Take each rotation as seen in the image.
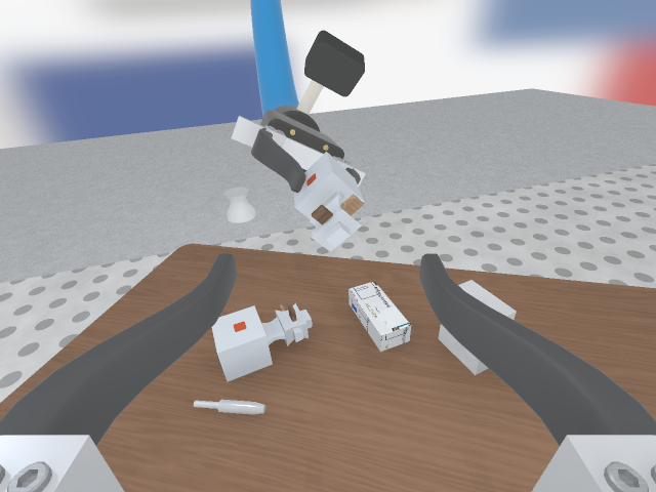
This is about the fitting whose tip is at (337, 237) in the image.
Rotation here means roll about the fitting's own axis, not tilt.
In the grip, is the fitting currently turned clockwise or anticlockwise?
Clockwise
